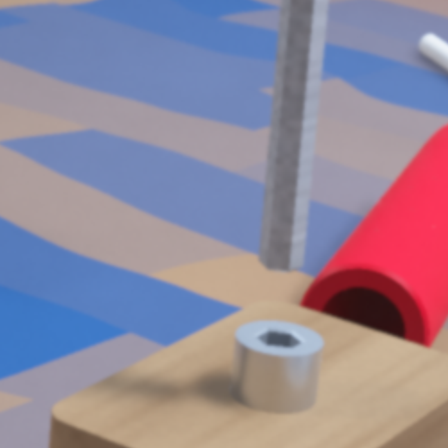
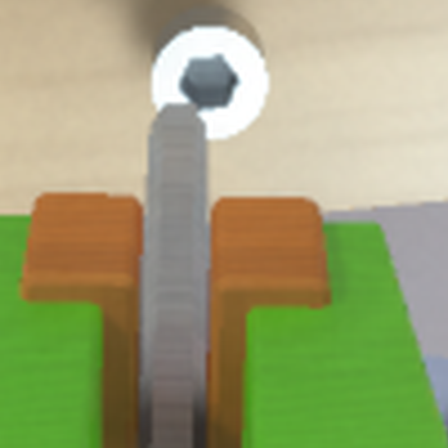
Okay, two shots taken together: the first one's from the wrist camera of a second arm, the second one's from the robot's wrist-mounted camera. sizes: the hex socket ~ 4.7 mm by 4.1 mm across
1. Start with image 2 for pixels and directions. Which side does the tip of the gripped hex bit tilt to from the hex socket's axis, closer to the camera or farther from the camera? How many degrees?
1° farther

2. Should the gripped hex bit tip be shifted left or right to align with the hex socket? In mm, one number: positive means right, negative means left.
2.3

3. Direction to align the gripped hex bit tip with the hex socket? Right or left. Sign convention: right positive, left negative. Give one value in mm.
2.3

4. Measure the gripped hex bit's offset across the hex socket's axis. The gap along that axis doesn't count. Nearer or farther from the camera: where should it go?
nearer

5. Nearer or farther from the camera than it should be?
farther
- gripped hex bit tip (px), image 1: (280, 265)
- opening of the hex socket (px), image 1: (279, 337)
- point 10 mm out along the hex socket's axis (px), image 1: (290, 245)
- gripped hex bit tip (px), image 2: (179, 125)
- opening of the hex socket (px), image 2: (209, 83)
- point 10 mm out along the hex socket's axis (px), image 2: (209, 122)
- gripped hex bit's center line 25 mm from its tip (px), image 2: (176, 230)
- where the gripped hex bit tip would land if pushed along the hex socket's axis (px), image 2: (179, 91)
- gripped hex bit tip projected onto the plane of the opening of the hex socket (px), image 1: (271, 345)

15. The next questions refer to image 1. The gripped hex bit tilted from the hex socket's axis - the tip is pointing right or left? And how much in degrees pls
1° right
